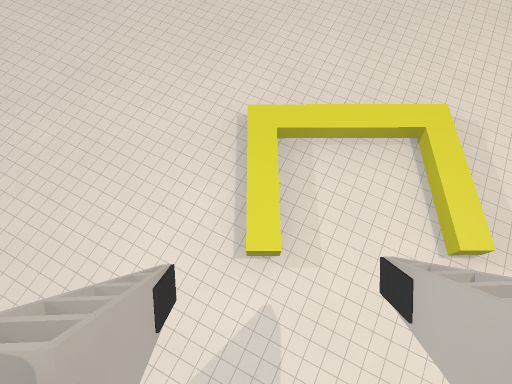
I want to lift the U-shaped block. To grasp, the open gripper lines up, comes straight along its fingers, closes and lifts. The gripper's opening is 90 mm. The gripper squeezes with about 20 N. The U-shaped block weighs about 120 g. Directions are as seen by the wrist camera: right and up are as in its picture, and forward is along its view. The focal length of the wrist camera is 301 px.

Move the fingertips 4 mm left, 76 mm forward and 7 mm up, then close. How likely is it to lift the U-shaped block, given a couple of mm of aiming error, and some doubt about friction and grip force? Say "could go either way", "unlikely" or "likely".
likely
